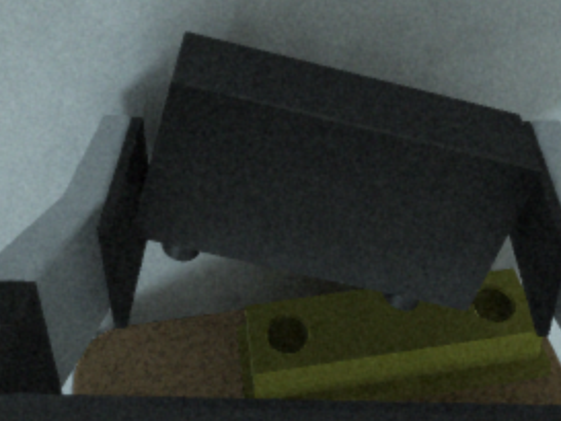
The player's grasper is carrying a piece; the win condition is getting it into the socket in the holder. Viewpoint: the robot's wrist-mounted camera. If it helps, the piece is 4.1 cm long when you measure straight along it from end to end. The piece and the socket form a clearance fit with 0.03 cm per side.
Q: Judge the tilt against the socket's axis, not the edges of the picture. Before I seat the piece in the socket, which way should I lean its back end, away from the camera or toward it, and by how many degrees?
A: Toward the camera, by 4 degrees.
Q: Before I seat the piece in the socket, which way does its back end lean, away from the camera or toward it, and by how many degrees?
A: Away from the camera, by 4 degrees.
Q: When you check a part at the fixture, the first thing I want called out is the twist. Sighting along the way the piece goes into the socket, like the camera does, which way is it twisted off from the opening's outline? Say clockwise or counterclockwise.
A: clockwise
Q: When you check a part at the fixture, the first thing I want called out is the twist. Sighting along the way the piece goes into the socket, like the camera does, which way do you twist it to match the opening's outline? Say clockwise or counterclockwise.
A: counterclockwise
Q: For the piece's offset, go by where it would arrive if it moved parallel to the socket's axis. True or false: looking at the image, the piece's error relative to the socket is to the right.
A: False
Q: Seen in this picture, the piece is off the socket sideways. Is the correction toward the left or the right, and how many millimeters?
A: Toward the right, 19.5 mm
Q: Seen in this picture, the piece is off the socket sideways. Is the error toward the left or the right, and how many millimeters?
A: Toward the left, 19.5 mm
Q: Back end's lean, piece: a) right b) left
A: a
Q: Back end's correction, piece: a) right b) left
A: b
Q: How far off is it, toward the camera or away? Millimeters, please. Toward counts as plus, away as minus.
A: +4.9 mm
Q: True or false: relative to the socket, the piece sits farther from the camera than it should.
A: False
